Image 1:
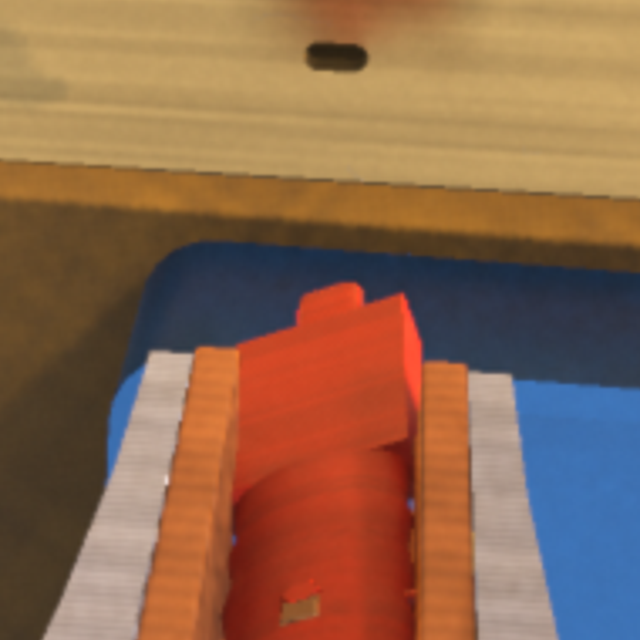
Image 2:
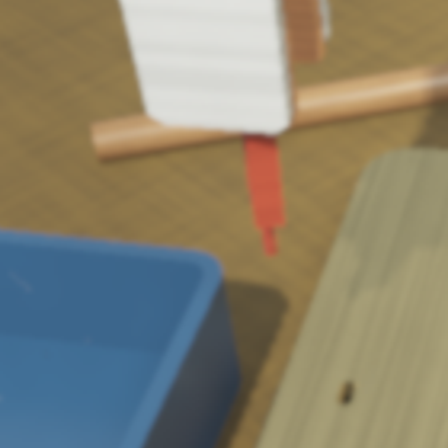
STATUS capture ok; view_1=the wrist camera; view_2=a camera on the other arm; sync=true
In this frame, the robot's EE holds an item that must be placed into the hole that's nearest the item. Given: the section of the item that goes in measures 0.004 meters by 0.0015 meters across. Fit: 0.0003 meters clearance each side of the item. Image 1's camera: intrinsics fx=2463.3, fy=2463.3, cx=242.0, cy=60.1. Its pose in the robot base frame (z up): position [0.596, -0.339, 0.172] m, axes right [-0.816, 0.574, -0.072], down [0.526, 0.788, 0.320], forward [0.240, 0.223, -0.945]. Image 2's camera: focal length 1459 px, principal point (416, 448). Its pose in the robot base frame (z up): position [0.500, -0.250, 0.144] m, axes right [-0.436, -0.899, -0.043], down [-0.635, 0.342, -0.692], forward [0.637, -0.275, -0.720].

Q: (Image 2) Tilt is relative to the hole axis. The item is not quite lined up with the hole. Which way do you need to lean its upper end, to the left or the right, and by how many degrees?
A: To the left, 2°
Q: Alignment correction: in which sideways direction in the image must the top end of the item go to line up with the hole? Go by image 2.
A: Left
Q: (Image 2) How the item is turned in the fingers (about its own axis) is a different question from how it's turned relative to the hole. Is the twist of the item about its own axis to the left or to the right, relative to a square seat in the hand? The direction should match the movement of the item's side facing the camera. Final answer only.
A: Right
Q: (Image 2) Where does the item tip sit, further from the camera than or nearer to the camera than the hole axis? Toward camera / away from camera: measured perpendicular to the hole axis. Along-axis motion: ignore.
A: Further
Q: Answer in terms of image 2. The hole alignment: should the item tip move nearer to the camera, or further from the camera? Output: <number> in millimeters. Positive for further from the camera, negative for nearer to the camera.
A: -1.5
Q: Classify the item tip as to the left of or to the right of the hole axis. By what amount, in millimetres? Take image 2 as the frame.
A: Left, 7.2 mm
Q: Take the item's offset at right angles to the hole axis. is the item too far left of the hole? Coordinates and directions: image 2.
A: yes
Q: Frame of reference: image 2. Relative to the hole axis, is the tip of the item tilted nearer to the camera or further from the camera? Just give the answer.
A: Further
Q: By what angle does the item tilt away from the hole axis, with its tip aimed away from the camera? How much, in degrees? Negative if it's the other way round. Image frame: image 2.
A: 2
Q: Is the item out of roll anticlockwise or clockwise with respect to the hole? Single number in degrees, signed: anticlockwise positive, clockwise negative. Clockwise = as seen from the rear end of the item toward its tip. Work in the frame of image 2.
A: 22
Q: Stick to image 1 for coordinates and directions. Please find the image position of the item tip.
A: (330, 298)
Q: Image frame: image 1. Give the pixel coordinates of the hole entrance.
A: (336, 57)
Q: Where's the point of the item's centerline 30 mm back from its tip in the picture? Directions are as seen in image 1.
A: (321, 526)
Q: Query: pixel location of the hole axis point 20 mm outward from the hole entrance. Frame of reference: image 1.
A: (324, 160)
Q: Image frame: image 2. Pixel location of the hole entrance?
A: (346, 393)
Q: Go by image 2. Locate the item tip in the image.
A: (270, 246)
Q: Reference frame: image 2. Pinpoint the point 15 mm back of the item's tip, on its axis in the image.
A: (259, 144)
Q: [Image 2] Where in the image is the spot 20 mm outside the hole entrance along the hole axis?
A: (333, 275)
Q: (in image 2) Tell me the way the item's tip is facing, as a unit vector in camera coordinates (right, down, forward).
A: [0.01, 0.67, 0.74]
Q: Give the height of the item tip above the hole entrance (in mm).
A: 24.4 mm
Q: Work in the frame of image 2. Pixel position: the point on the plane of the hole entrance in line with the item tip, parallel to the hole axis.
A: (291, 391)
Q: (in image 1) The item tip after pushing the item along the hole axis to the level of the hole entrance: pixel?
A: (343, 156)
